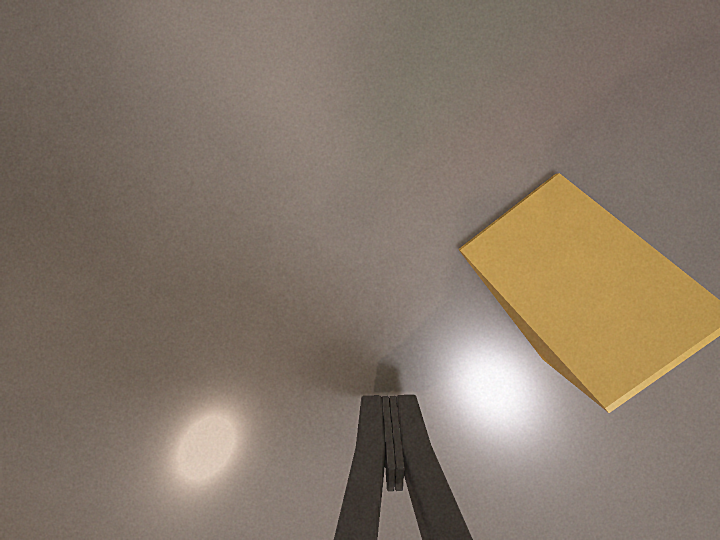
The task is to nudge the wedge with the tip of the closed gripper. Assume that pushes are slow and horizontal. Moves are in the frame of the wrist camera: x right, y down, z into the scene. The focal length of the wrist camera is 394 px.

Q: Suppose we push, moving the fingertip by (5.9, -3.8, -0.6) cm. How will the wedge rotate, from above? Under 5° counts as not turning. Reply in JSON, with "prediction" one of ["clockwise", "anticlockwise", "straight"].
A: {"prediction": "straight"}

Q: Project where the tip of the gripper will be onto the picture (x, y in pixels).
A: (555, 303)

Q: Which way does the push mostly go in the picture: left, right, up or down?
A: right

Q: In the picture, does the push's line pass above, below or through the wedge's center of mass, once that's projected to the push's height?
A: Through it
